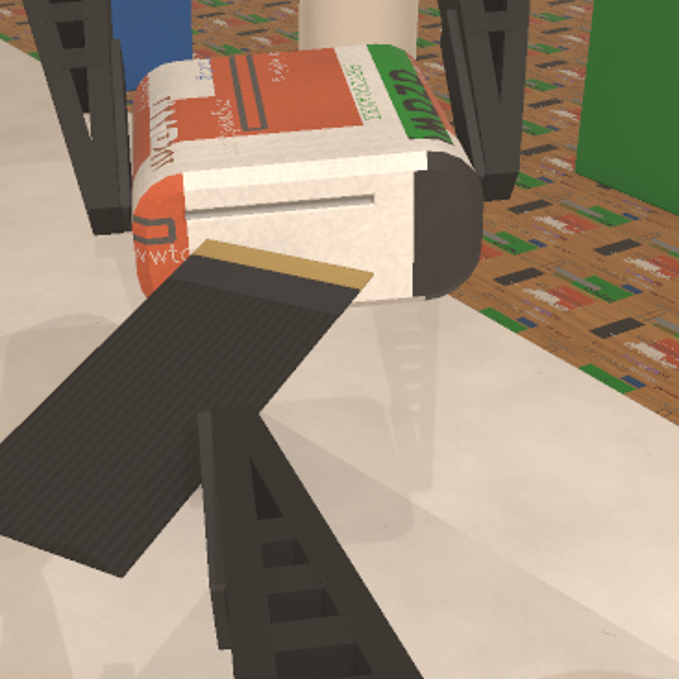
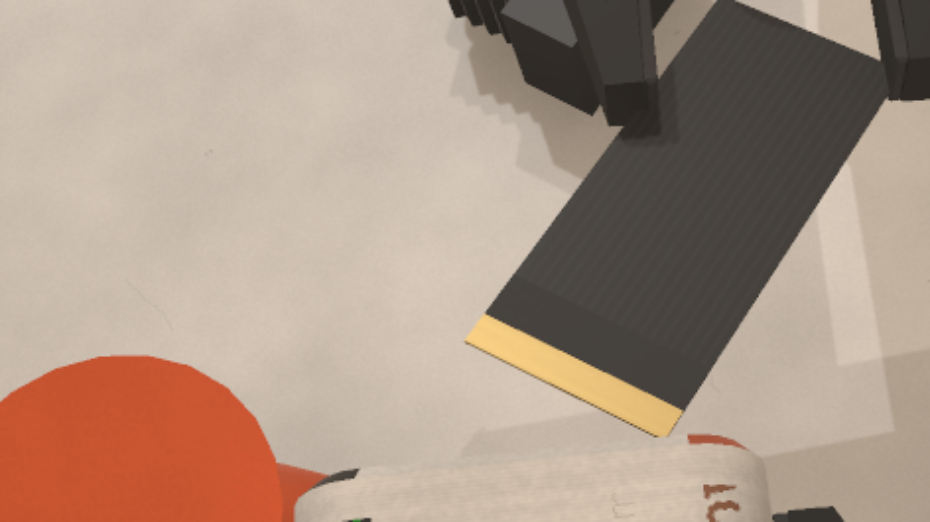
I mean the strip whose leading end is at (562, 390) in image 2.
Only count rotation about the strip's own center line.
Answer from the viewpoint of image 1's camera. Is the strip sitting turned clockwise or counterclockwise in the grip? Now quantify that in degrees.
Counterclockwise, 2°
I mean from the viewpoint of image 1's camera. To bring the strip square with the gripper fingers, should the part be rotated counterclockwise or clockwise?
Clockwise
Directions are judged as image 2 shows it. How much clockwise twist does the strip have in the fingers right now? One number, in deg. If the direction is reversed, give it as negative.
+2
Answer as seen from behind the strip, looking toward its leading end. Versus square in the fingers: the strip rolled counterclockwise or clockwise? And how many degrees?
Counterclockwise, 2°
